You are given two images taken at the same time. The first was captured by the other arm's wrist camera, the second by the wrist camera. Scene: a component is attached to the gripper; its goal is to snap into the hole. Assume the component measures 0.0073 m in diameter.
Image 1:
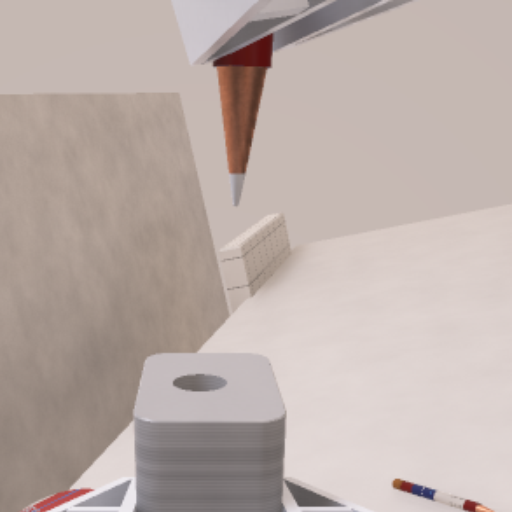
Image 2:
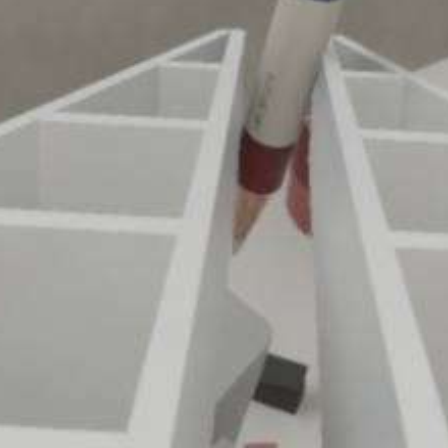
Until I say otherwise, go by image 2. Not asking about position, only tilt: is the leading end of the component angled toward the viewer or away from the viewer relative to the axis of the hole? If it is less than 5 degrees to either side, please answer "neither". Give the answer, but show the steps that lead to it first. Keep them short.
Leading end at (233, 254)
30 mm back along its center line: (279, 101)
If it were straight, that would be at (280, 94)
The difference has a component of 6.6 px toward the viewer
At about 4.82 px/mm, that's 6.6 / 4.82 = 1.4 mm
Its rear end leans asin(1.4 / 30) = 3° that way, so its leading end points away from the viewer
Final answer: neither

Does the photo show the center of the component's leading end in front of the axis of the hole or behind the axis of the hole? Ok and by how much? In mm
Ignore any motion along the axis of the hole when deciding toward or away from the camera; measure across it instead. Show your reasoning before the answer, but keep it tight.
Image 2: leading end at (233, 254), hole at (172, 347)
Image 1: leading end at (235, 206), hole at (199, 382)
Let g be the gap along the axis, d the offset away from image 2's camera, and s the offset to the right in image 2
s ≈ 5.2 mm
In image 2 it looks 14.0 mm out along the axis: 0.59 g + 0.81 d - 0.02 s = 14.0
In image 1 it looks 23.5 mm out along the axis: 0.95 g + 0.28 d + 0.14 s = 23.5
Solving: g = 24.0 mm, d = -0.1 mm
Final answer: In front, 0.1 mm
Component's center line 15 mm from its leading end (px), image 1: (241, 83)
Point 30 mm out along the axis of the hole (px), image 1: (200, 159)
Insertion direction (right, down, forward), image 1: [0.00, 0.94, 0.34]
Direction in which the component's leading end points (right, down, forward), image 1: [-0.03, 0.92, 0.38]
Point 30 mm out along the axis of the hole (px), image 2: (207, 214)
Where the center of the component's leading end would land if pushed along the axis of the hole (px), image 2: (203, 358)
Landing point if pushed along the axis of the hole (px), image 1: (232, 377)

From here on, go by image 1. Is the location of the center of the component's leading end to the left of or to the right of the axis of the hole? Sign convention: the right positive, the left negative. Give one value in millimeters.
4.7

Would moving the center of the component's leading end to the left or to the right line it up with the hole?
Left

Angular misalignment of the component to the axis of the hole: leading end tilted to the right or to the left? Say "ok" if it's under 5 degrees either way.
ok

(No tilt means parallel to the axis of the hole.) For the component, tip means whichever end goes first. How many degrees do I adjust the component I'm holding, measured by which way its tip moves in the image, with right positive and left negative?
2°
